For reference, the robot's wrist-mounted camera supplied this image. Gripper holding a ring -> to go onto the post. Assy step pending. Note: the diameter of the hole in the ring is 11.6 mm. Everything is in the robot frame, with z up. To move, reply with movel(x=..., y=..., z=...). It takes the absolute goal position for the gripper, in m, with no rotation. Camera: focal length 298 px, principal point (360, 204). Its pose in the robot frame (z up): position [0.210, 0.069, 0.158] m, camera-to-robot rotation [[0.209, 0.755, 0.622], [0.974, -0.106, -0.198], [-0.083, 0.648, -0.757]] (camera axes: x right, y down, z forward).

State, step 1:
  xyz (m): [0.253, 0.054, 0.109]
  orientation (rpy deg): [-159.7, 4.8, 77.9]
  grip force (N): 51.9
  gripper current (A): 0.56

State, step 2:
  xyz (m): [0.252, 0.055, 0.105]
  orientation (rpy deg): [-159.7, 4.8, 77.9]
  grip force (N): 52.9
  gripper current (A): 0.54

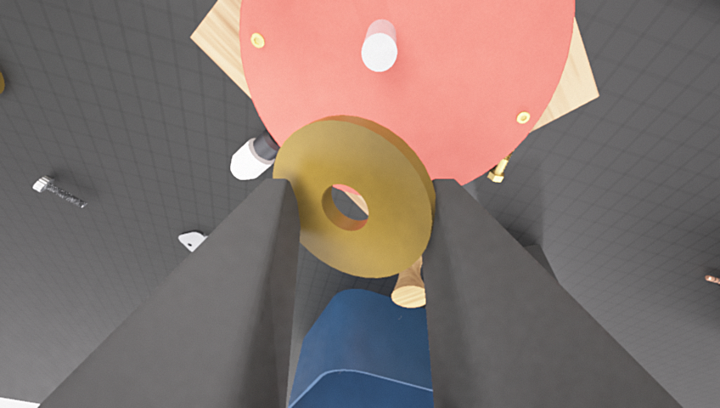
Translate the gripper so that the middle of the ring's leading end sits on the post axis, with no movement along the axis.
movel(x=0.234, y=0.063, z=0.105)
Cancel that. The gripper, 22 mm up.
movel(x=0.252, y=0.055, z=0.127)
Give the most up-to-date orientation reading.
[-159.7, 4.8, 77.9]
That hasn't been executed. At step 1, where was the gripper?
[0.253, 0.054, 0.109]
